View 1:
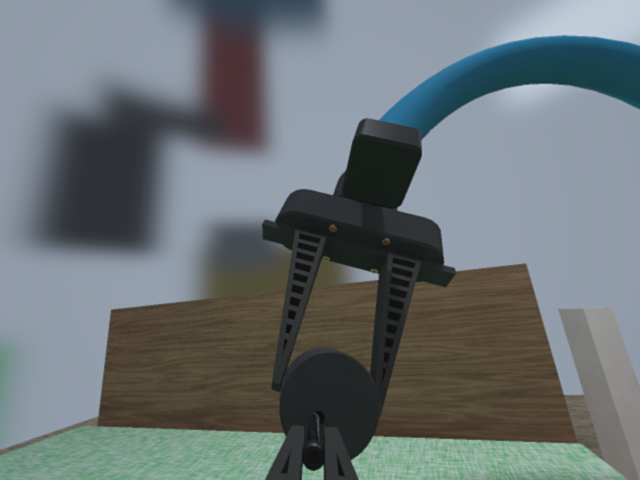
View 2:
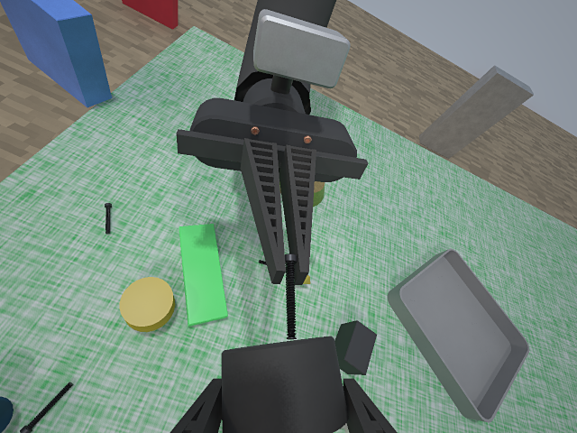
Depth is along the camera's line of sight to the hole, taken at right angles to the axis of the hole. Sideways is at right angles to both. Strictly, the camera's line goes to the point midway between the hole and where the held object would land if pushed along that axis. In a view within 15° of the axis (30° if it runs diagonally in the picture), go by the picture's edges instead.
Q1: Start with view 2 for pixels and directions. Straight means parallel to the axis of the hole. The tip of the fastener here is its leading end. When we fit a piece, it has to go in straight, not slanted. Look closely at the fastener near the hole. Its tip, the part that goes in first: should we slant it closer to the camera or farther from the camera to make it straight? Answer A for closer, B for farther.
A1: B
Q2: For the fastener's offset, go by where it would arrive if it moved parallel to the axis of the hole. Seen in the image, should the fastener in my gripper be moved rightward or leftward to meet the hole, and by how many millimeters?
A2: Leftward, 1.5 mm
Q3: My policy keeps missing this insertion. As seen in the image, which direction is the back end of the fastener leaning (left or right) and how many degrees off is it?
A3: Right, 6 degrees
